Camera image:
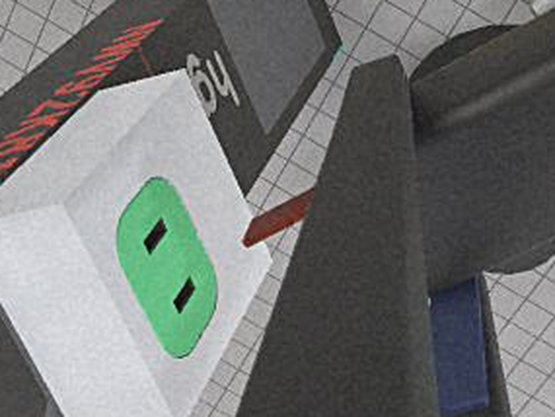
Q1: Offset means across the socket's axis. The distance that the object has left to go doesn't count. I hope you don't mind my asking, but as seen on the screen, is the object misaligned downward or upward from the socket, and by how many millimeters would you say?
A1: Downward, 3.0 mm
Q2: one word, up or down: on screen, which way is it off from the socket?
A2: down
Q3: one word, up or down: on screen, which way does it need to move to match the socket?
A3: up
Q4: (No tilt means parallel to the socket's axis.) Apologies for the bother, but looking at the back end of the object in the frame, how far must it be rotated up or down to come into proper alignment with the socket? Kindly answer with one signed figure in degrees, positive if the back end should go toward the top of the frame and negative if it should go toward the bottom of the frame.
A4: -14°
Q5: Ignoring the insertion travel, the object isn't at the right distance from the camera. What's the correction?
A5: Move it farther from the camera.
